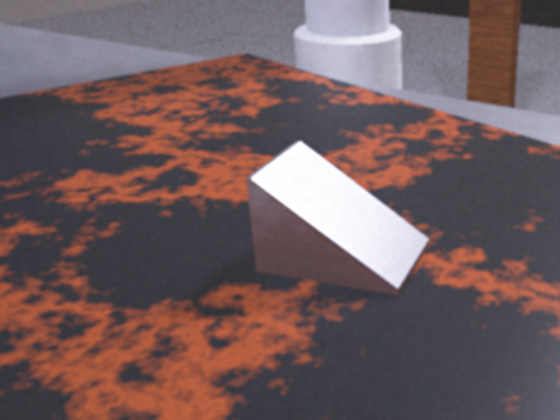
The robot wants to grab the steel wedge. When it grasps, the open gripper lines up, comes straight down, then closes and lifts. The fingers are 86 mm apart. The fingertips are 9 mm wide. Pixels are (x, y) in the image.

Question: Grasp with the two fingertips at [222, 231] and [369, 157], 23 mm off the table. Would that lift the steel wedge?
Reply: Yes
